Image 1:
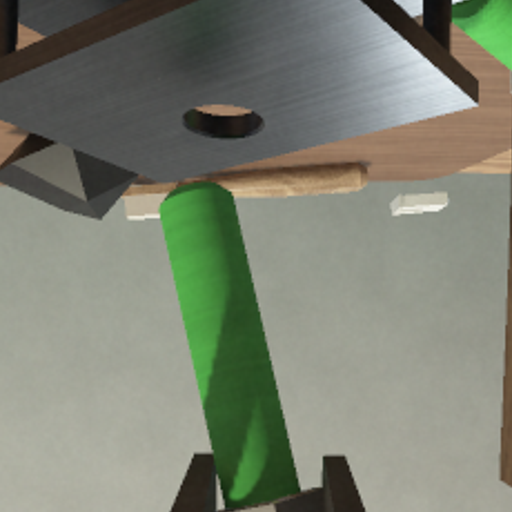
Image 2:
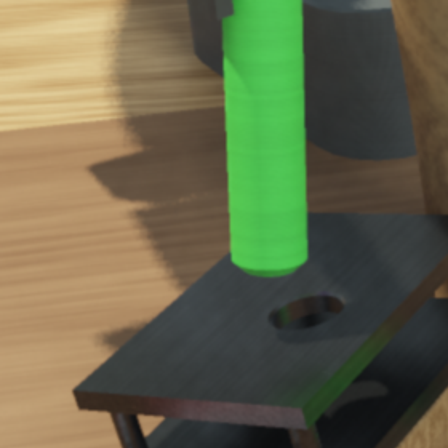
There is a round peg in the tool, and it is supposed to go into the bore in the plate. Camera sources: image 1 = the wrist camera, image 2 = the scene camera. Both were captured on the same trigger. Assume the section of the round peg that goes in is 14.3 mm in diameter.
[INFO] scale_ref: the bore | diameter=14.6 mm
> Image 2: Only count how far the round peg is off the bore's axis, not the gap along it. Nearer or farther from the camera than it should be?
nearer
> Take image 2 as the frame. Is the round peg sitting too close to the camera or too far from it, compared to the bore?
Too close
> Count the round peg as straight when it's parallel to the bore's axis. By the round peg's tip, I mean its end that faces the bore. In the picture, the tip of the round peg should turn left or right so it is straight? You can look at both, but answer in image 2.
right
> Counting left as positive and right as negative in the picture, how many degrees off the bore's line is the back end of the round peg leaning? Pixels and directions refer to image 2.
-13°
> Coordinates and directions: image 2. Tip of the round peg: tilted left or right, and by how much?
Left by 13°
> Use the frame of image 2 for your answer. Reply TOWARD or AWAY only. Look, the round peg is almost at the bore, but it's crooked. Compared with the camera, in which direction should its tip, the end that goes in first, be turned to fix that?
AWAY
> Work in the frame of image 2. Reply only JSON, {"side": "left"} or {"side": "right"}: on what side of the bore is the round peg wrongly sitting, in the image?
{"side": "left"}
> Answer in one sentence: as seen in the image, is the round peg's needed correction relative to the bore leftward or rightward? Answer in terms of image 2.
Its needed correction is rightward.
